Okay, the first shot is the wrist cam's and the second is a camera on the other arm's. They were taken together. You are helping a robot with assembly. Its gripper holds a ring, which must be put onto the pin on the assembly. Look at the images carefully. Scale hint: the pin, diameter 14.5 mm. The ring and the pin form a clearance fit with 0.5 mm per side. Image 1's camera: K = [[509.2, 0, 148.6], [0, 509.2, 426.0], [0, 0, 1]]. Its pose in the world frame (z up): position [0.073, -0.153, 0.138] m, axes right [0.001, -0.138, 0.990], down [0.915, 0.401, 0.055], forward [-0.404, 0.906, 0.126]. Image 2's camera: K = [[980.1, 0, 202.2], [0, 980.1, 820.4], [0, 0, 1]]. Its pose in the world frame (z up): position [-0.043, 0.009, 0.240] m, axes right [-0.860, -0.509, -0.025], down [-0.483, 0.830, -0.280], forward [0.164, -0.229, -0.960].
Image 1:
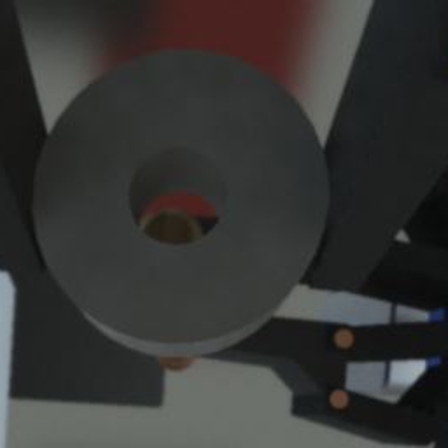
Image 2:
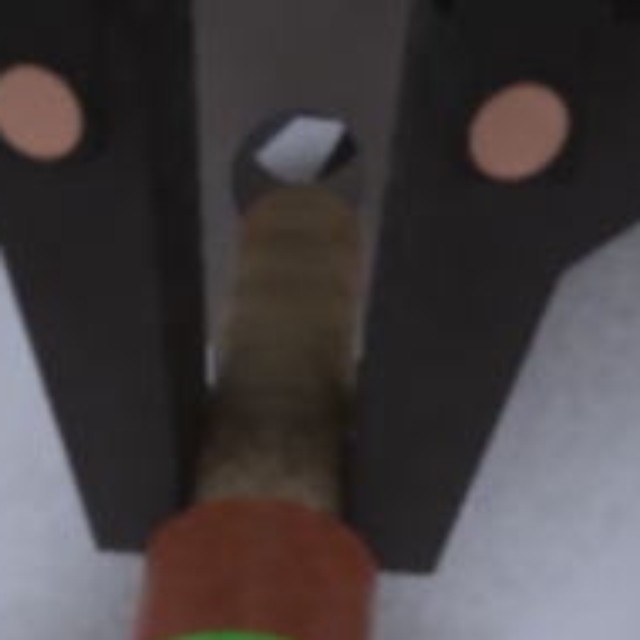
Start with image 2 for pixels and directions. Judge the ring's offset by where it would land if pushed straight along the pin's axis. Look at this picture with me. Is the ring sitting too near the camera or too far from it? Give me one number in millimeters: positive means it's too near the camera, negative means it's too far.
+2.4 mm
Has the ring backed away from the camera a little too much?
No
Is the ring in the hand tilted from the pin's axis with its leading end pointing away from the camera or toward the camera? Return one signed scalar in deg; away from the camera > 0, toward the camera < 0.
-1
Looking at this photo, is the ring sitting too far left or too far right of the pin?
It's sitting too far left.
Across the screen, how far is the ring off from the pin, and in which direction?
1.1 mm to the left
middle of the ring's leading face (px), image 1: x=179, y=232
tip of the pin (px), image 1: x=167, y=239
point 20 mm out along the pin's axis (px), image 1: x=163, y=193
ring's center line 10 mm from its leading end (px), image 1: x=177, y=208
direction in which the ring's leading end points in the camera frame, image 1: [0.08, 0.01, 1.00]
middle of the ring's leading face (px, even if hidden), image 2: x=297, y=185
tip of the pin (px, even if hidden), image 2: x=299, y=241
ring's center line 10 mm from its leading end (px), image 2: x=303, y=136
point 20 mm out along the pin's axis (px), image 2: x=311, y=140
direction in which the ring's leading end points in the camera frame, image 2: [-0.12, 0.88, -0.47]
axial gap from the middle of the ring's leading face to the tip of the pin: 6.4 mm
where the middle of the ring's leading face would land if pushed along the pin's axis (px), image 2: x=293, y=219
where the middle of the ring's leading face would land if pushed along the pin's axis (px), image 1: x=179, y=244
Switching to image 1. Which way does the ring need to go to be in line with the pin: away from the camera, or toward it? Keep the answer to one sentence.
It needs to go away from the camera.
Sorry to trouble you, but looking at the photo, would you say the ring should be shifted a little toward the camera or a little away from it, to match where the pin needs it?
away
